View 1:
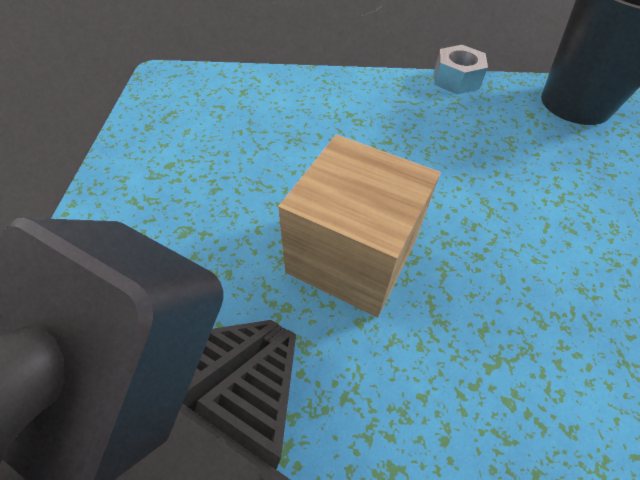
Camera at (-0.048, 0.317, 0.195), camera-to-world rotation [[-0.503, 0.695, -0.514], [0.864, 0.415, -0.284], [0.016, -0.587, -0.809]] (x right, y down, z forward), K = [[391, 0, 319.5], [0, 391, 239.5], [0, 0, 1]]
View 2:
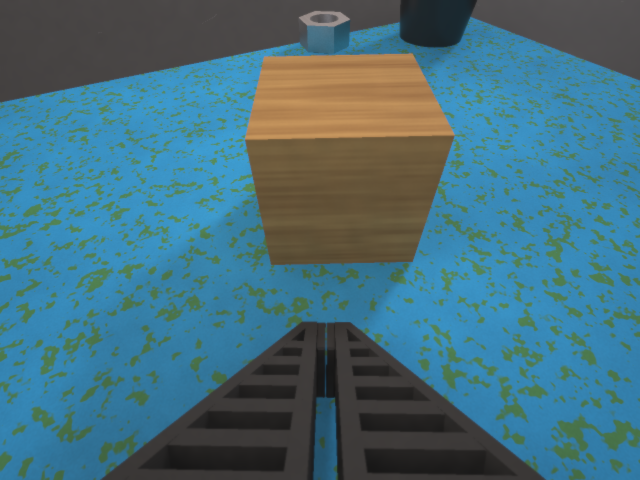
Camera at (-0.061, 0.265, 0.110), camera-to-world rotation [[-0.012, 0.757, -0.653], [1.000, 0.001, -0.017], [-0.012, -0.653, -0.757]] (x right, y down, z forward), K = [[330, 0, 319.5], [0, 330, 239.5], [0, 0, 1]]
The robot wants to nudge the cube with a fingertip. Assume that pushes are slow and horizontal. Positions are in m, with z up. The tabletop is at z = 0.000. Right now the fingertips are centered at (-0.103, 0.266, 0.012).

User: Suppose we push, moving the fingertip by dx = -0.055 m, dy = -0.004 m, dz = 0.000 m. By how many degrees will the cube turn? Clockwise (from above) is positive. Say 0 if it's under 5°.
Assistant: 7

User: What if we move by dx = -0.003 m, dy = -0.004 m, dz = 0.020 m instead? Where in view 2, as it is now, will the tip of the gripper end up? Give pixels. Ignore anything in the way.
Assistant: (311, 300)

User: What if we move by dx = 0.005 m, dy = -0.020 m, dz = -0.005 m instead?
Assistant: (260, 367)

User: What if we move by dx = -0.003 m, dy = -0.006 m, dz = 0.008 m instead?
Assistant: (305, 324)
